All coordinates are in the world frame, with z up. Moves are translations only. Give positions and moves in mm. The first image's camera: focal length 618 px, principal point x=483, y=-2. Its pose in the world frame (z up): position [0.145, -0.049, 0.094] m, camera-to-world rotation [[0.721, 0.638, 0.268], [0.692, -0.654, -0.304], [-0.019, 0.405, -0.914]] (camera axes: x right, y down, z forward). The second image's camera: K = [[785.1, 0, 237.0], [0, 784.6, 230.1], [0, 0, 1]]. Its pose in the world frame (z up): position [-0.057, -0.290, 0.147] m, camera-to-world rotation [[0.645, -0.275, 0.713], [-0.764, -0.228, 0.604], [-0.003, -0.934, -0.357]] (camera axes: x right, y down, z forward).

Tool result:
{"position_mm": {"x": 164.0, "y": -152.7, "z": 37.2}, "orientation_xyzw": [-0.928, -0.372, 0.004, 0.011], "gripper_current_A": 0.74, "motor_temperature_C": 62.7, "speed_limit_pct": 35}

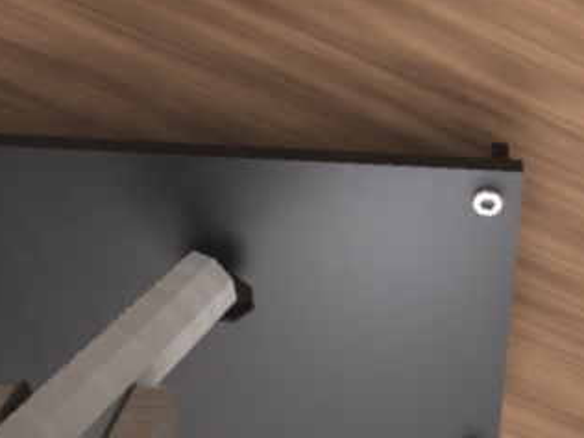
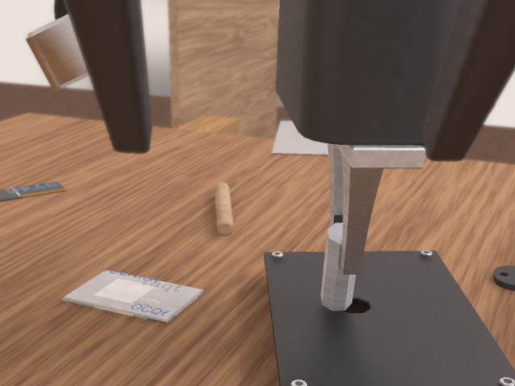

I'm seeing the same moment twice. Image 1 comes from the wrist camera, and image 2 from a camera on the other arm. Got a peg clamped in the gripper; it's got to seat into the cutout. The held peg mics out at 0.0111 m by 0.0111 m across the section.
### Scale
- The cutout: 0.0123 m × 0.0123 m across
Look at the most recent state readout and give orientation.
[-0.928, -0.372, 0.004, 0.011]
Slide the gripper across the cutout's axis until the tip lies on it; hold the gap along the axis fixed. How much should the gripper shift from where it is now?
{"x": 4.0, "y": -5.2, "z": 0.0}
